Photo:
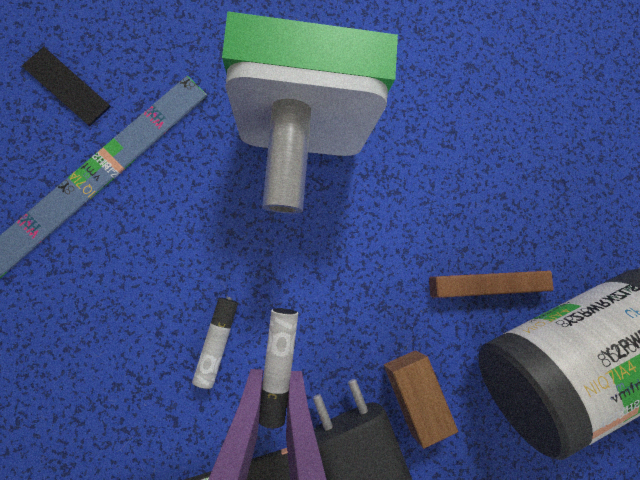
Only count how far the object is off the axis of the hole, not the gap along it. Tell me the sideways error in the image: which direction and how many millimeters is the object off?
Right, 4.5 mm
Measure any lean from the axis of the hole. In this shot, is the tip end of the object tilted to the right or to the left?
It's tilted to the right.
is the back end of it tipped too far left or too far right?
left
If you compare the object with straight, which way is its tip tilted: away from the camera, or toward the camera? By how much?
Toward the camera, 8 degrees
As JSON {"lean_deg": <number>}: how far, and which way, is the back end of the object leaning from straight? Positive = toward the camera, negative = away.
{"lean_deg": -8}
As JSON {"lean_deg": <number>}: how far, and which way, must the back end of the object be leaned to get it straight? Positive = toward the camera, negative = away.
{"lean_deg": 8}
